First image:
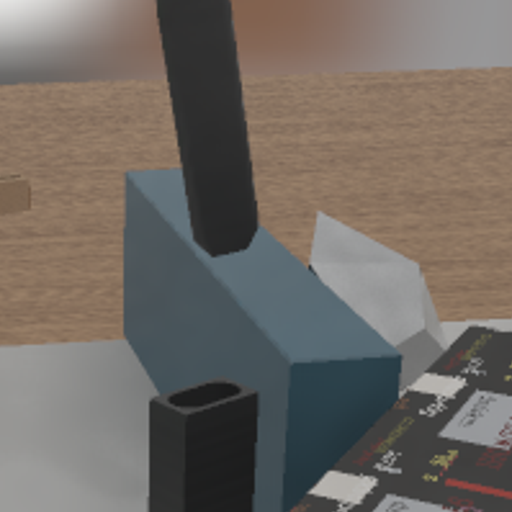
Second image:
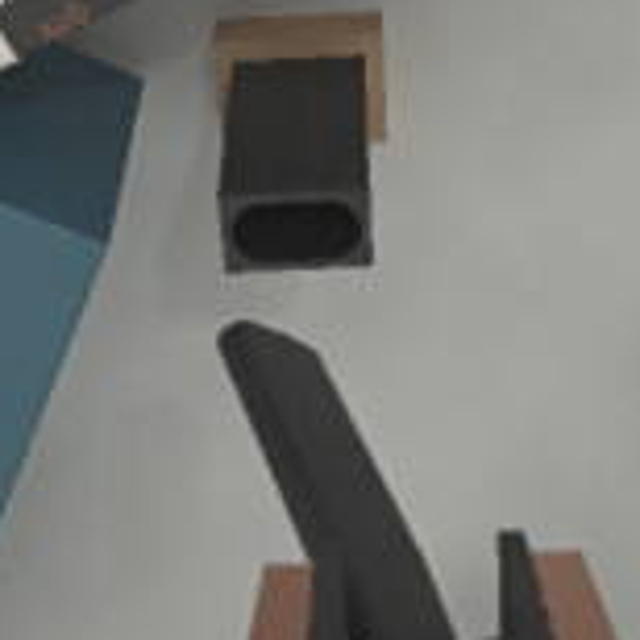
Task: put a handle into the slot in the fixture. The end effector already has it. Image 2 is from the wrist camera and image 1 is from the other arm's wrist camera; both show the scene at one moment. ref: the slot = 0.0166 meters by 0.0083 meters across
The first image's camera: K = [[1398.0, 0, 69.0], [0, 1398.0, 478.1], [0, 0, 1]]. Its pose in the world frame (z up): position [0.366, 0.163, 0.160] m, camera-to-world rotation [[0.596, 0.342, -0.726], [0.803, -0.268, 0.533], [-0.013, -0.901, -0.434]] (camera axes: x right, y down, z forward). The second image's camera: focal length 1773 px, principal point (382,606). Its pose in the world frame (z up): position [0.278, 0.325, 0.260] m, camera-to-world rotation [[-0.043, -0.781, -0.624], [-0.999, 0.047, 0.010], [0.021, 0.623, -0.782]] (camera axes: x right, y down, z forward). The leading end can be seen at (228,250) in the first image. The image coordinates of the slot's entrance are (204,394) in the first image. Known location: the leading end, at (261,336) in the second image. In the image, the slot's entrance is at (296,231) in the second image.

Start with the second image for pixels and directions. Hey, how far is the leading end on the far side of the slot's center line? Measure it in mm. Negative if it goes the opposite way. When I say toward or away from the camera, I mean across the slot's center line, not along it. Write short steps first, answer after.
The second image: leading end at (261,336), slot at (296,231)
The first image: leading end at (228,250), slot at (204,394)
Let g be the gap along the axis, d the offset away from the second image's camera, and s the offset to the right in the second image
s ≈ -3.5 mm
In the second image it looks 11.8 mm out along the axis: 0.45 g + 0.89 d + 0.02 s = 11.8
In the first image it looks 27.4 mm out along the axis: 0.93 g + 0.31 d - 0.22 s = 27.4
Solving: g = 29.1 mm, d = -1.4 mm
Final answer: -1.4
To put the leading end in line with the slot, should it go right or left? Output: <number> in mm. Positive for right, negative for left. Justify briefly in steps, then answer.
Leading end at (261,336), slot at (296,231)
Gap along the axis ≈ 29.3 mm
Pushed straight in, it lands at (269,219)
Its miss has a component of 27.6 px left
Scale that way ≈ 7.91 px/mm
Offset = 27.6 / 7.91 = 3.5 mm
Final answer: 3.5
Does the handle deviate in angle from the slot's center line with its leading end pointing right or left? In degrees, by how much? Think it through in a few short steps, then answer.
Leading end at (261,336)
50 mm back along its center line: (378,583)
If it were straight, that would be at (244,612)
The difference has a component of 132.1 px right
At about 10.93 px/mm, that's 132.1 / 10.93 = 12.1 mm
Its back end leans asin(12.1 / 50) = 14° that way, so its leading end points left
Final answer: 14° left
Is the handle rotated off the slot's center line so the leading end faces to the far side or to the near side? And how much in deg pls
3° to the far side
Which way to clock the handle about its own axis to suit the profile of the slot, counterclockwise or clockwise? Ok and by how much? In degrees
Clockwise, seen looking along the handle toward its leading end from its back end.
31° counterclockwise
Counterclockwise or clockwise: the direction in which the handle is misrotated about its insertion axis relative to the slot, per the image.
clockwise
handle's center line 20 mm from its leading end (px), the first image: (214,152)
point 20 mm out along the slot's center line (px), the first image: (207,298)
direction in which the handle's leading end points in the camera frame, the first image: [0.19, 0.80, 0.57]
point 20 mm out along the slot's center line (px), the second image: (293,309)
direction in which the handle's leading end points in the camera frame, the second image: [-0.27, -0.57, 0.78]
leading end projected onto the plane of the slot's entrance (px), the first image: (223,393)
